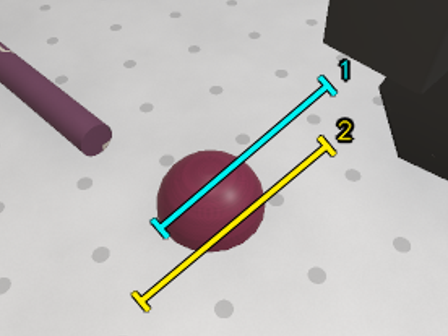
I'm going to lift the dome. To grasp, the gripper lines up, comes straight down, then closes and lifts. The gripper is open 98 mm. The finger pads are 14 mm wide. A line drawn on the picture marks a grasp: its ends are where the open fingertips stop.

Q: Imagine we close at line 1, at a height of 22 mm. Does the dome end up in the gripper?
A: No
